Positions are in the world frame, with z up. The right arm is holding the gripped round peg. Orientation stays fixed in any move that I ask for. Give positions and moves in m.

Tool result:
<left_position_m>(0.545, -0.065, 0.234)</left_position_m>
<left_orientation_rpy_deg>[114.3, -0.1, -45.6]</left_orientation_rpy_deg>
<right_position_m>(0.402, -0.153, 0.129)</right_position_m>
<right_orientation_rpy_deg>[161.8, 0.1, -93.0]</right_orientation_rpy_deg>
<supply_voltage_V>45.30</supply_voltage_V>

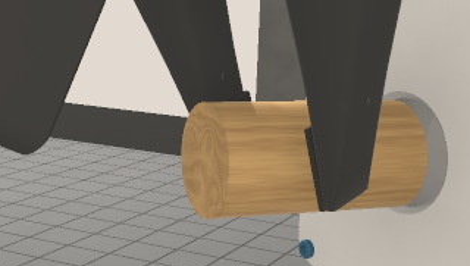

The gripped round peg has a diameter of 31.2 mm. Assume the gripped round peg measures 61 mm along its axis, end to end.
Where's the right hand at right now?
(0.402, -0.153, 0.129)
